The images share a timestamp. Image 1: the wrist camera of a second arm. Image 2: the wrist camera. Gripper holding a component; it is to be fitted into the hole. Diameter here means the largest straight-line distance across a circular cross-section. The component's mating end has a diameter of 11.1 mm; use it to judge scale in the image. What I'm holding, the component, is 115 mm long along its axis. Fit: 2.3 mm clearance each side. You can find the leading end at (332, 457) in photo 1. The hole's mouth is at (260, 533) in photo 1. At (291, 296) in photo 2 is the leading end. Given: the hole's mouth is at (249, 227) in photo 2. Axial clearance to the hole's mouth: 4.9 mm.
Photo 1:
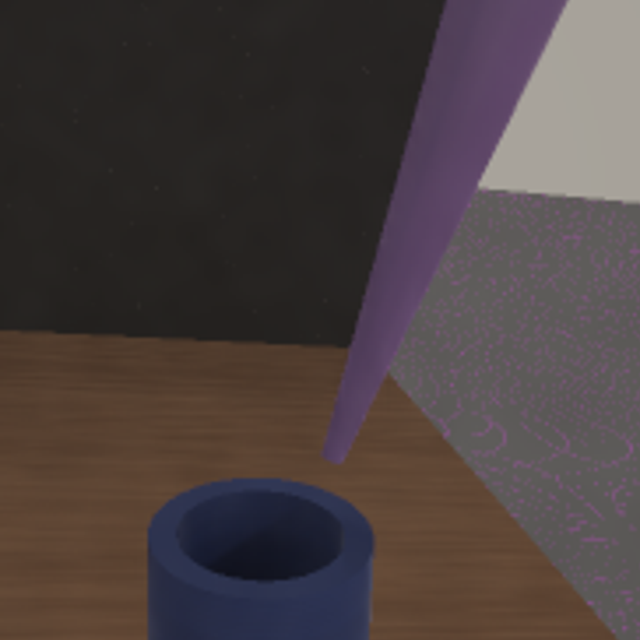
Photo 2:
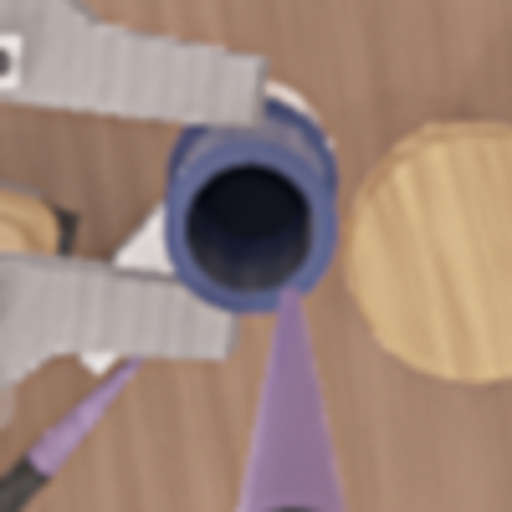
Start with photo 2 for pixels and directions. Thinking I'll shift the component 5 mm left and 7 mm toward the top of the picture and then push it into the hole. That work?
No. Tilt the component's rear end 17° toward the top of the picture, pivoting on its leading end. Then make that move, and push it straight in.

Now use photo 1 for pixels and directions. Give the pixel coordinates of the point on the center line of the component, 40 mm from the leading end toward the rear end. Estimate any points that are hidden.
(481, 62)

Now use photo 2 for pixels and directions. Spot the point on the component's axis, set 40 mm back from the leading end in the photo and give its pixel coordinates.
(292, 480)

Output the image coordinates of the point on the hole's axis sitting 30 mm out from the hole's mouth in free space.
(247, 261)

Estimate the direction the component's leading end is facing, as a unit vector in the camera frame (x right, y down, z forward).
[0.01, -0.33, 0.94]

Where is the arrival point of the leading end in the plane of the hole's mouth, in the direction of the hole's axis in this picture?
(290, 290)

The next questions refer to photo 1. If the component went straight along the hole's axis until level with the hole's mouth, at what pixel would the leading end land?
(330, 503)

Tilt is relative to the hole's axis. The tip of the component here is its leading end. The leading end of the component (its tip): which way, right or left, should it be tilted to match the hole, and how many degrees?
Right, 17°

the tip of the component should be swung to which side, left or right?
right
